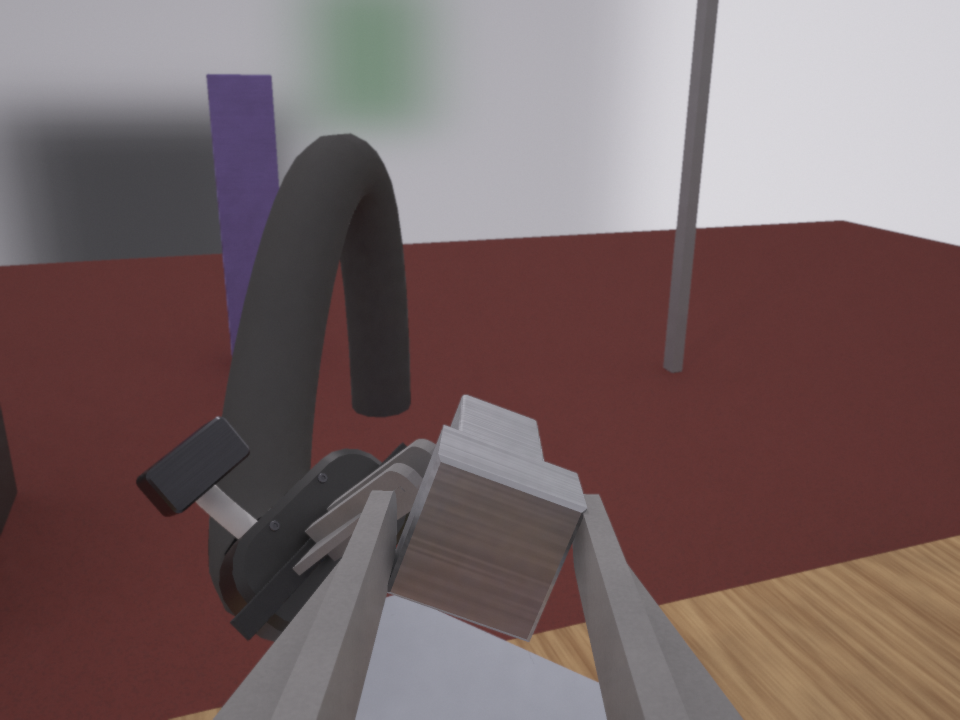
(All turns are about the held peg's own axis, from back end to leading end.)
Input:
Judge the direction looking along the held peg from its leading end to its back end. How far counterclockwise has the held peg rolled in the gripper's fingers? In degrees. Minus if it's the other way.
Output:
20
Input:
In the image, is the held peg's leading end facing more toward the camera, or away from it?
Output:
away
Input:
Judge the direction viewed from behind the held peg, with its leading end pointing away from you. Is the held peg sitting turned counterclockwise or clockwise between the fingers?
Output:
clockwise
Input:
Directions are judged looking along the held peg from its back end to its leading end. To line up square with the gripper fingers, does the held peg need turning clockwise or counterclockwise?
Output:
counterclockwise
